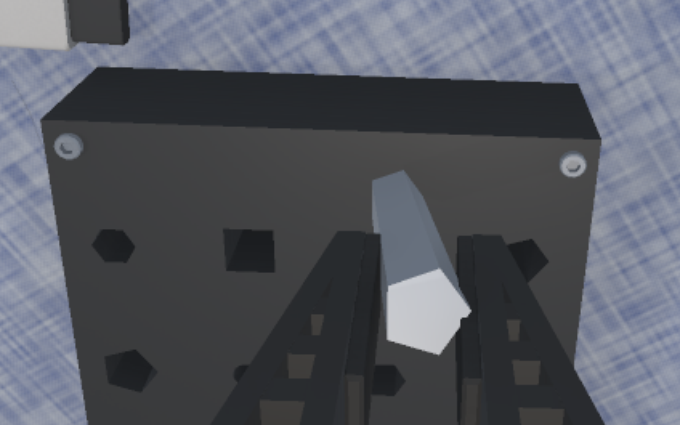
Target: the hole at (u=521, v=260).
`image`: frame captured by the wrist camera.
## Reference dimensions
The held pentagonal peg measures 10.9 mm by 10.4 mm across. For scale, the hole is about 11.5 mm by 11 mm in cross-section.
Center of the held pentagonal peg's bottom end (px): (394, 196)
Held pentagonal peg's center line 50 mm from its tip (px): (415, 274)
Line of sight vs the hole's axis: 35 deg
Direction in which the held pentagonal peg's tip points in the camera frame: [-0.09, -0.07, 0.99]
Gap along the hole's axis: 6.8 mm
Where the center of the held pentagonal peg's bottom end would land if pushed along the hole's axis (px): (396, 180)
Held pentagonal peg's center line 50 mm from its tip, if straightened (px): (377, 372)
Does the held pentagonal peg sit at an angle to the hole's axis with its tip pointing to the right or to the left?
Left
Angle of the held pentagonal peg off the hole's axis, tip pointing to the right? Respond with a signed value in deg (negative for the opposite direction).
-7
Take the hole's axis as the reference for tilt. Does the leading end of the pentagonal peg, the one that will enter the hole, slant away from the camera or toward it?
away
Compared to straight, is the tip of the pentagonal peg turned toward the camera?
No
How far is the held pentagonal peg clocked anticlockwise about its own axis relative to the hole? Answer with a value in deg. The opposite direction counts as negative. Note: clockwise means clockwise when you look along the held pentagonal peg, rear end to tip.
+1
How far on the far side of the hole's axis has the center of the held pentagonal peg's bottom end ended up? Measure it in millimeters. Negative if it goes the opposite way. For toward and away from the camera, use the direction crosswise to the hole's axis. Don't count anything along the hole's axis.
-21.1
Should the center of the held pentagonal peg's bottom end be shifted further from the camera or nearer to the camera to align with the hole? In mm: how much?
Further, 21.1 mm
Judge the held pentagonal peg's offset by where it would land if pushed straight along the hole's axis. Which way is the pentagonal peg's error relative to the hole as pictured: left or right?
Left
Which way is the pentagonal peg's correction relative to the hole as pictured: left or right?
Right
